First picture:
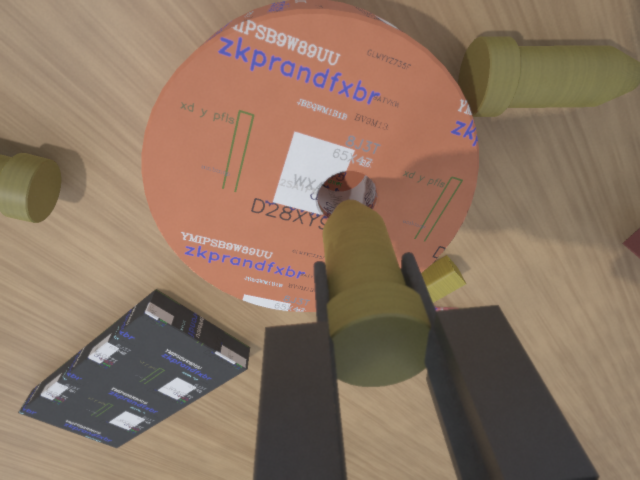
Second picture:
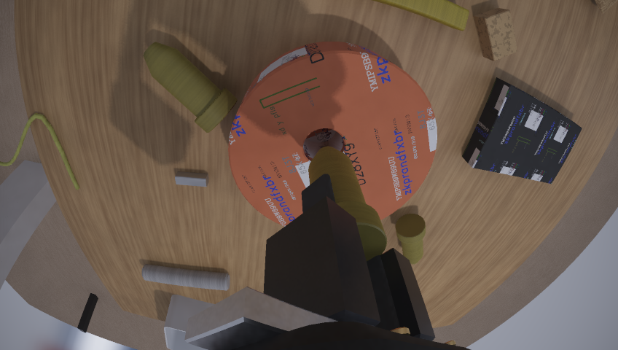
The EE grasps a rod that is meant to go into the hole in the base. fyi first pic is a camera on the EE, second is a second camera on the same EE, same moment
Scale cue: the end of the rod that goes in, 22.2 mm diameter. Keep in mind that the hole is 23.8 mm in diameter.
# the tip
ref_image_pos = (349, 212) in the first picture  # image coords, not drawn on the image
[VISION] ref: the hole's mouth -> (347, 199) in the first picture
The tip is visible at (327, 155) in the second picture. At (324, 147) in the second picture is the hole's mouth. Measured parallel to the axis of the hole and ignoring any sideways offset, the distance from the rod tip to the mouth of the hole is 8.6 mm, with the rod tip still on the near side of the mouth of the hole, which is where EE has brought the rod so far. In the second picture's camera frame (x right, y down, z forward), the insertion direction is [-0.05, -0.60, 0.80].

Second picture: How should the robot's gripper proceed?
Shift the rod 0.7 mm left. Then push it straight in.
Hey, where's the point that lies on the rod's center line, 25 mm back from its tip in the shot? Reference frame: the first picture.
(358, 254)
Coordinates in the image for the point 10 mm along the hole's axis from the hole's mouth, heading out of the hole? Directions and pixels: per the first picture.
(350, 212)
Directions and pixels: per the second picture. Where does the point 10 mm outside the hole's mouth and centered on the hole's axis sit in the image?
(326, 157)
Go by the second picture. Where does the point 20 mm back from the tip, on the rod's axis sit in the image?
(332, 177)
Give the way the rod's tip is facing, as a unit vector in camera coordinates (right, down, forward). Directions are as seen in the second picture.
[-0.06, -0.59, 0.80]
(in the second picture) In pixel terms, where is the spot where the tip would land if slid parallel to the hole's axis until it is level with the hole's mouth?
(325, 147)
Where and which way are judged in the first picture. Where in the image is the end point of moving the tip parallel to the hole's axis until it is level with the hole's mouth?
(347, 200)
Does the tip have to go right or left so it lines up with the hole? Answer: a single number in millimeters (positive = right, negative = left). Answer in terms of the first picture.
+0.3
